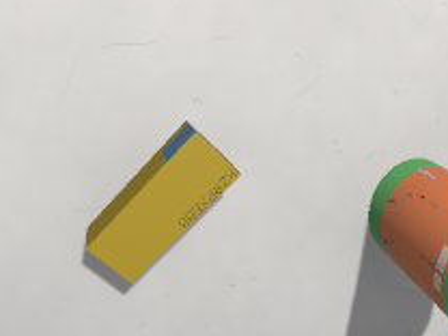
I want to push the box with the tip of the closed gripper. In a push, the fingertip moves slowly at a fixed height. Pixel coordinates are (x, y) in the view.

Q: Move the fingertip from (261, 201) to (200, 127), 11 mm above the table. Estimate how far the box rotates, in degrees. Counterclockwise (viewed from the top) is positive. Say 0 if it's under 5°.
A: 34
